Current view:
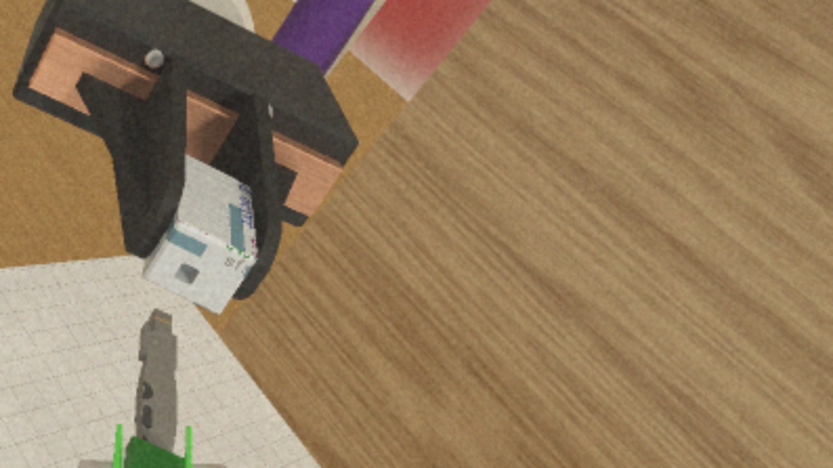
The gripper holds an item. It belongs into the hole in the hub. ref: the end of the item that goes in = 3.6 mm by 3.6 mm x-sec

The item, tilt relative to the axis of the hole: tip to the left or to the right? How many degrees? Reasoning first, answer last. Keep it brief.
Tip at [159, 319]
30 mm back along its center line: [155, 421]
If it were straight, that would be at [149, 439]
The difference has a component of 5.3 px to the right
At about 6.82 px/mm, that's 5.3 / 6.82 = 0.8 mm
Its tail end leans asin(0.8 / 30) = 2° that way, so its tip points to the left
So: 2° left
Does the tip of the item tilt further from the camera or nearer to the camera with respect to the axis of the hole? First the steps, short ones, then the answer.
Tip at [159, 319]
30 mm back along its center line: [155, 421]
If it were straight, that would be at [149, 439]
The difference has a component of 17.4 px nearer to the camera
At about 5.36 px/mm, that's 17.4 / 5.36 = 3.2 mm
Its tail end leans asin(3.2 / 30) = 6° that way, so its tip points further from the camera
So: further
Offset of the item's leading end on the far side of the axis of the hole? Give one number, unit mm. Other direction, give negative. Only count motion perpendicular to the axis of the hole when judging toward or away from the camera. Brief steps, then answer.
Tip at [159, 319], hole at [186, 274]
Gap along the axis ≈ 22.0 mm
Pushed straight in, it lands at [164, 255]
Its miss has a component of 17.3 px nearer to the camera
Scale that way ≈ 4.24 px/mm
Offset = 17.3 / 4.24 = 4.1 mm
So: -4.1
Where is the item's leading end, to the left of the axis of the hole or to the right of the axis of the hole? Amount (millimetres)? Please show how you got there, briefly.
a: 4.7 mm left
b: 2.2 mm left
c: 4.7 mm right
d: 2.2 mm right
Tip at [159, 319], hole at [186, 274]
Gap along the axis ≈ 22.0 mm
Pushed straight in, it lands at [164, 255]
Its miss has a component of 23.2 px to the left
Scale that way ≈ 4.93 px/mm
Offset = 23.2 / 4.93 = 4.7 mm
So: a
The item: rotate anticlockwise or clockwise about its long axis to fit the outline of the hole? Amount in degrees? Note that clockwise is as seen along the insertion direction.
Can't tell exactly from this view: probably between 29° clockwise and 3° anticlockwise. A closer look or another angle would help.
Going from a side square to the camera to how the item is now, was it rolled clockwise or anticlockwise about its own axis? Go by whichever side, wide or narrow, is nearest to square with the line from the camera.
clockwise
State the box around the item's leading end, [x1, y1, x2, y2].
[145, 306, 173, 331]
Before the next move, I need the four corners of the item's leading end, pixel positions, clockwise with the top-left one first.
[154, 306], [173, 315], [163, 331], [145, 323]
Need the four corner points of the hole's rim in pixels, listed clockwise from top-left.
[182, 262], [200, 270], [190, 285], [173, 277]
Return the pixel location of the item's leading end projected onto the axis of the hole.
[184, 339]
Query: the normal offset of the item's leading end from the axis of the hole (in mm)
6.2
